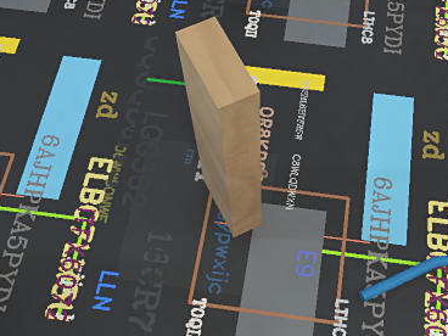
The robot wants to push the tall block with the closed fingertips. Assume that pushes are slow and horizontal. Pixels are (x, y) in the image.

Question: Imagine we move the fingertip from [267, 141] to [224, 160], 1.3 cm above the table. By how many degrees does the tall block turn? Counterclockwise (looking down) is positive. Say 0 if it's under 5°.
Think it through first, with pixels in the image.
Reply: In the image, it goes mostly left.
The center of mass is at [225, 144]. Projected to the push's height, it's at [230, 189].
The push's line passes above the center of mass.
Pushing left, above the center of mass, turns it counterclockwise.
Answer: 14
